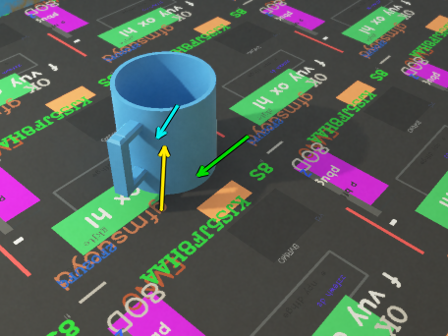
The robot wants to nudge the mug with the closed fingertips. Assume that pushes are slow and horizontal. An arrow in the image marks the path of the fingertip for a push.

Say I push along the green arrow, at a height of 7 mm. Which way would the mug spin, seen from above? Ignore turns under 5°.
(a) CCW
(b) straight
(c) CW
c
